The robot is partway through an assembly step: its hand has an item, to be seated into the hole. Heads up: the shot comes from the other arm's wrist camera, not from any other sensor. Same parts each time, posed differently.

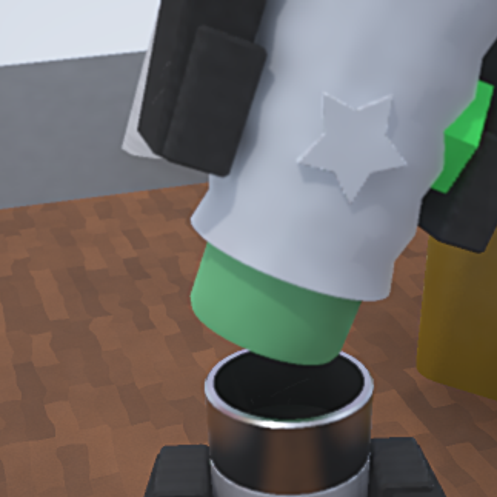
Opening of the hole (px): [288, 379]
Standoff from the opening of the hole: 10 mm

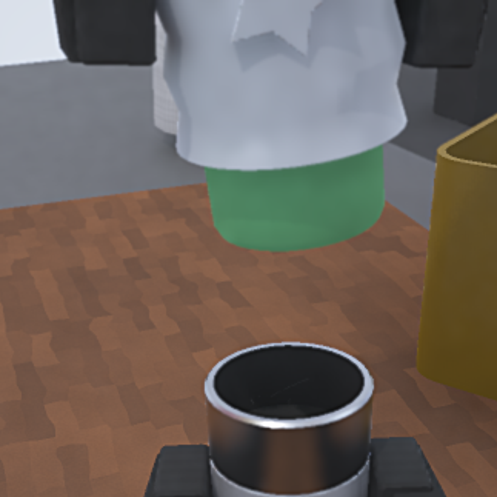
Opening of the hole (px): [288, 379]
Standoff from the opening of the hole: 25 mm

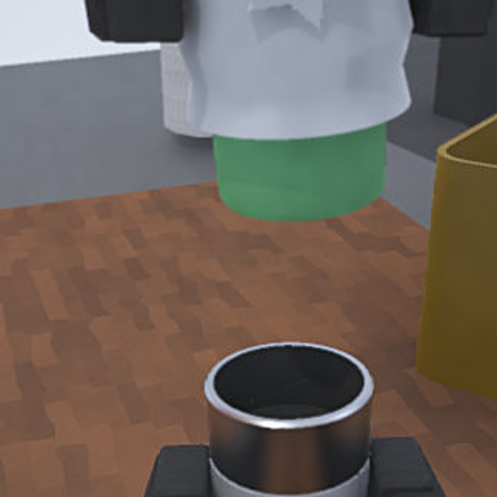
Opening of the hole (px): [288, 379]
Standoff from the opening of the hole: 27 mm

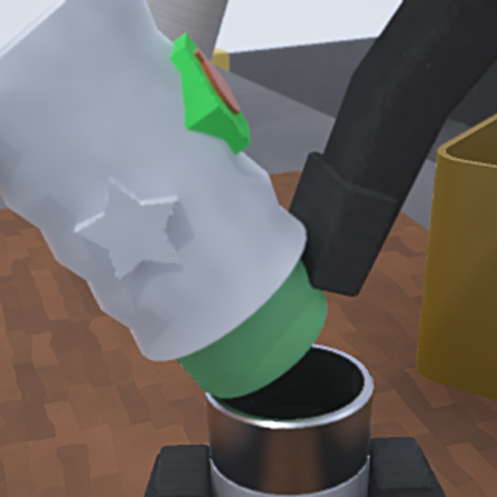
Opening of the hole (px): [288, 379]
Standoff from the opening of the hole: 6 mm

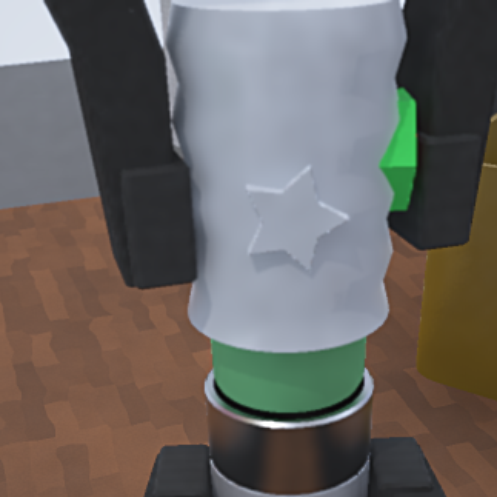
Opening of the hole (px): [288, 379]
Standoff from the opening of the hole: 1 mm

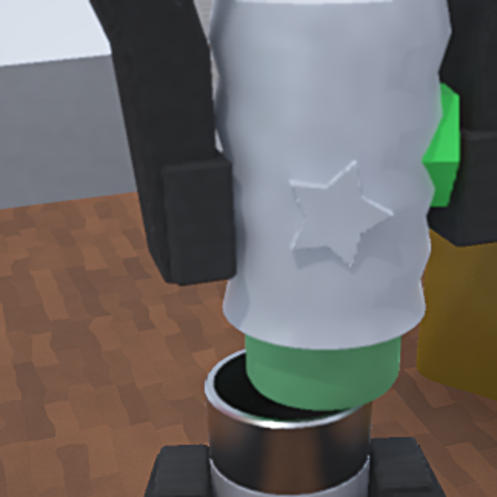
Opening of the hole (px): [288, 379]
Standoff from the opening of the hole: 1 mm

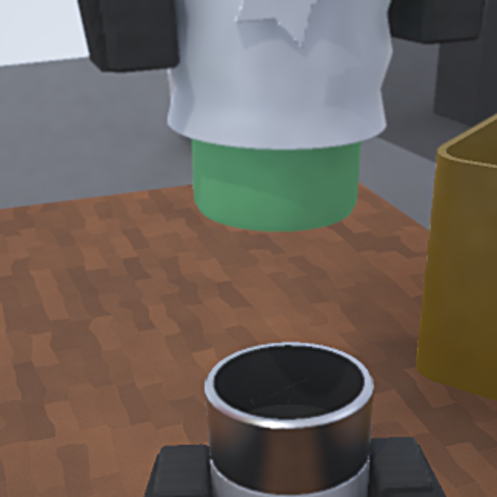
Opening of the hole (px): [288, 379]
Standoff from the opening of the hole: 24 mm

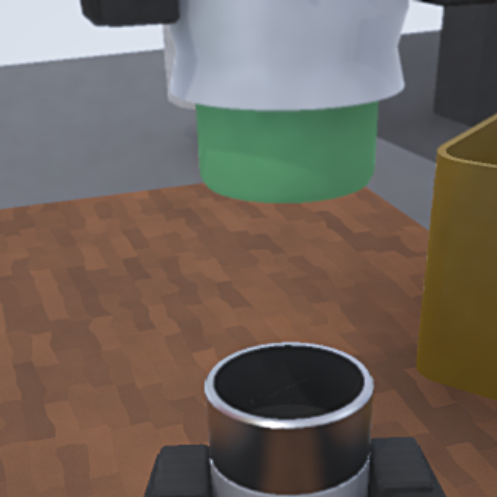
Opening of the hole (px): [288, 379]
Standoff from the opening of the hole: 29 mm
